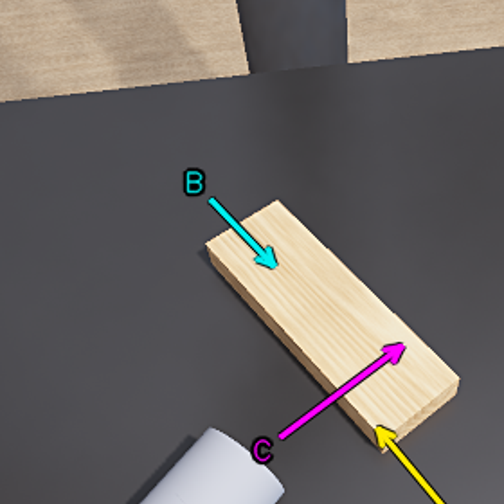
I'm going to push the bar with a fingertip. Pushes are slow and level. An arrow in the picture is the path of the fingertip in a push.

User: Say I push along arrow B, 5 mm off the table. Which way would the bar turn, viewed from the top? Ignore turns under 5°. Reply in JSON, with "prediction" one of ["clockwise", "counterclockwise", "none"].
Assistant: {"prediction": "none"}
